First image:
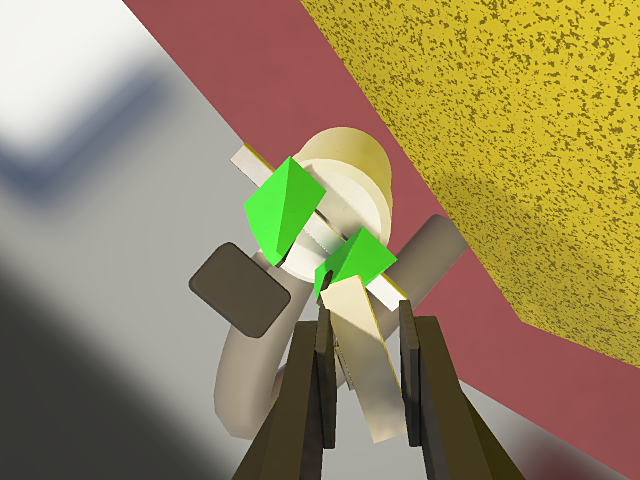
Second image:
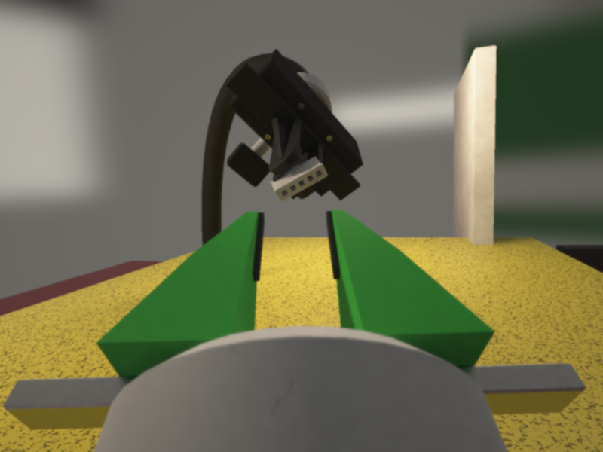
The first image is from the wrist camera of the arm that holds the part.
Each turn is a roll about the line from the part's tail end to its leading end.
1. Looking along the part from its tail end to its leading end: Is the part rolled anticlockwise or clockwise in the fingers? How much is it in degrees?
anticlockwise, 17°
